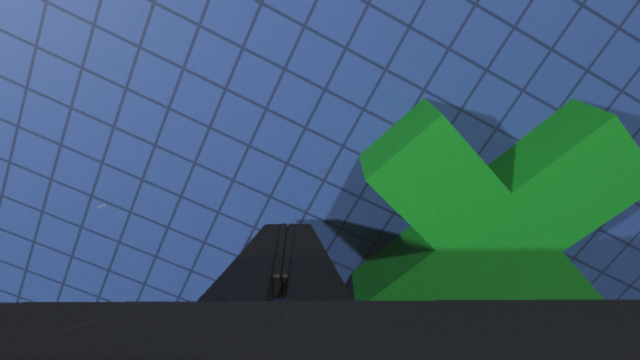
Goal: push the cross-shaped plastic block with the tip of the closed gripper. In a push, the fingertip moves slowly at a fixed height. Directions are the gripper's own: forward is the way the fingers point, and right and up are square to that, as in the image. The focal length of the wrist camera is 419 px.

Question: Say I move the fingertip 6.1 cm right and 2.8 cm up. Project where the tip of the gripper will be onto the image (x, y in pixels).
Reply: (500, 148)

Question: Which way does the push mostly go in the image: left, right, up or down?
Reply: right

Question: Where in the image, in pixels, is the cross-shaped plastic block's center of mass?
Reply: (486, 233)

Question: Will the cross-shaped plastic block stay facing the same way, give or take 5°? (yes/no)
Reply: no

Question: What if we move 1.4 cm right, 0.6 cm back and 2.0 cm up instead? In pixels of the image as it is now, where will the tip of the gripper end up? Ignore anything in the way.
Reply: (333, 181)

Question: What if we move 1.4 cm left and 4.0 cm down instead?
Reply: (251, 333)

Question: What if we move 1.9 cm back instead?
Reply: (283, 269)

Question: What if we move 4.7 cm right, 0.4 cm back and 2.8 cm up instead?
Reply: (454, 151)

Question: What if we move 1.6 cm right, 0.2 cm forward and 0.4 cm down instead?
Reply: (338, 240)

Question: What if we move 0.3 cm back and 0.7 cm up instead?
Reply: (286, 219)
